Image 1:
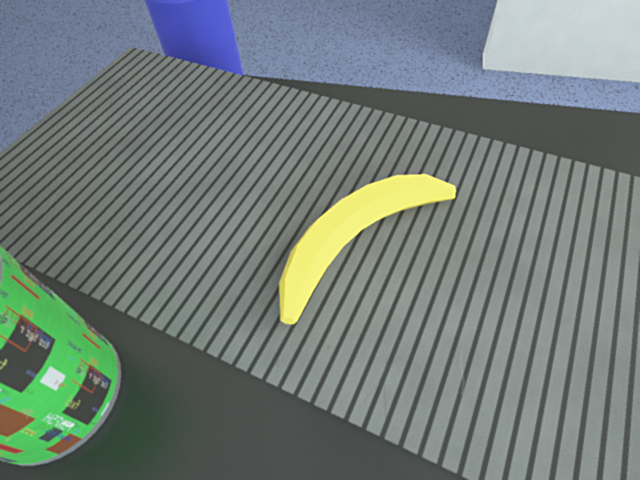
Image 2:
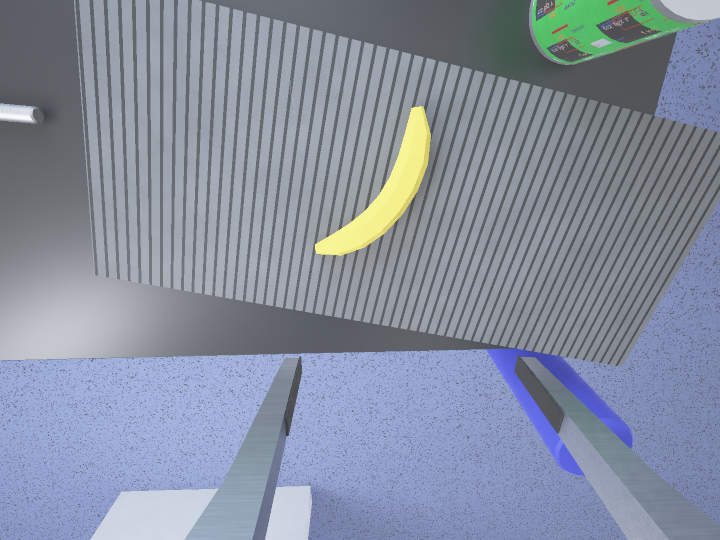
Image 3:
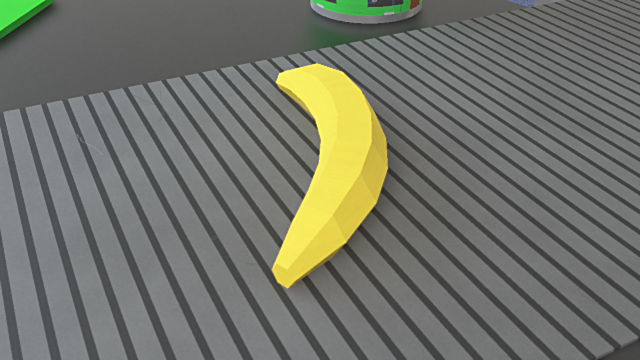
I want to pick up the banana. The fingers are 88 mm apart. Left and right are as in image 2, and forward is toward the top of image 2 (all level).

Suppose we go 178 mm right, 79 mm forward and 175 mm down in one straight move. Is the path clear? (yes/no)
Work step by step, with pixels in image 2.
Path of the gripper's tip: (409, 364) to (599, 147)
Height above the table: 190 mm to 15 mm
Nothing is in the way.
Answer: yes
